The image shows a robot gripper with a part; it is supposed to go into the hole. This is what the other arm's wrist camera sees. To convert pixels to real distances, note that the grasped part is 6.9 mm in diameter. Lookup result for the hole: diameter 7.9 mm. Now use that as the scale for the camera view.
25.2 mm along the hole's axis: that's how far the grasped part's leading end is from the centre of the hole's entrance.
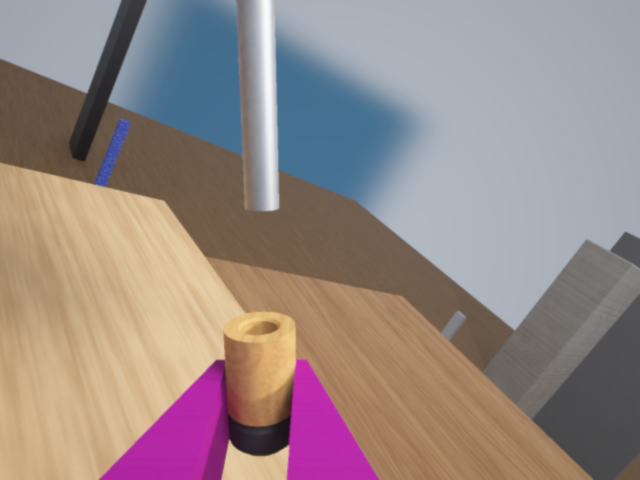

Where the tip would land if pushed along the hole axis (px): (265, 322)
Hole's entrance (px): (259, 325)
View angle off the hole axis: 65°
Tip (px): (262, 208)

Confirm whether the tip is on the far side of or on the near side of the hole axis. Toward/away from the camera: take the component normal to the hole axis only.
Far side

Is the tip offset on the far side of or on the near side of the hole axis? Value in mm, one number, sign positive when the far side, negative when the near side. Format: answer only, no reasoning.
1.3
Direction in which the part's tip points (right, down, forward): [0.00, 0.97, 0.24]

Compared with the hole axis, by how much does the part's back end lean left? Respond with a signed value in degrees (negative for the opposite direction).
0
